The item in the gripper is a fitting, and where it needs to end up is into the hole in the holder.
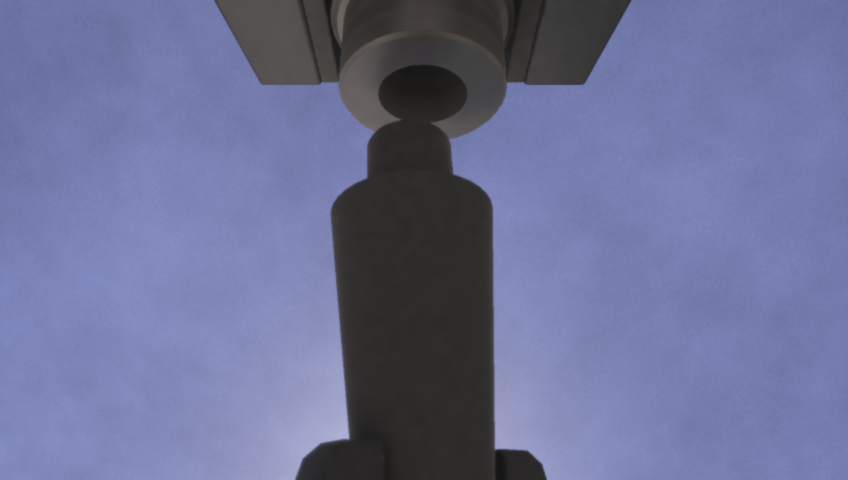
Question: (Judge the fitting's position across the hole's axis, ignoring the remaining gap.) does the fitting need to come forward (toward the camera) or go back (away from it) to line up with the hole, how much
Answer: back, 0.9 mm
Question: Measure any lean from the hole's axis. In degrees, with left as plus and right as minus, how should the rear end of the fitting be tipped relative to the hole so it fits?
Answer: +3°
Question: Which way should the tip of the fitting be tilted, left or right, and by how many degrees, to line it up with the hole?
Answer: Right, 3 degrees
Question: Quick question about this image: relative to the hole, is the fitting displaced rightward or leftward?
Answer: It's displaced leftward.
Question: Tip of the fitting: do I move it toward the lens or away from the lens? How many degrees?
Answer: Toward the lens, 4°
